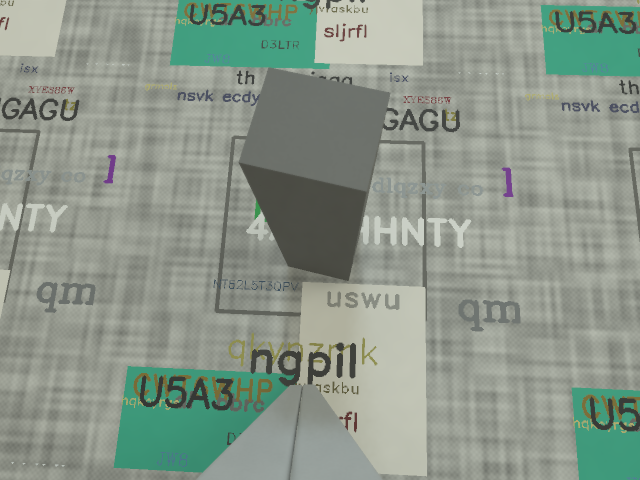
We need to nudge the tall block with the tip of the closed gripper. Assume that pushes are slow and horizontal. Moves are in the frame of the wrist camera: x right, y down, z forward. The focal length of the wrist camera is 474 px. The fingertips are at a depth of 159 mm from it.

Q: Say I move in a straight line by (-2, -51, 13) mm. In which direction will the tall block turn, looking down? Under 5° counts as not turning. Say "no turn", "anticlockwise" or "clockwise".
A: clockwise

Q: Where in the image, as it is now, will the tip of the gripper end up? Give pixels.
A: (300, 247)

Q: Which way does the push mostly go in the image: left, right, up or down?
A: up
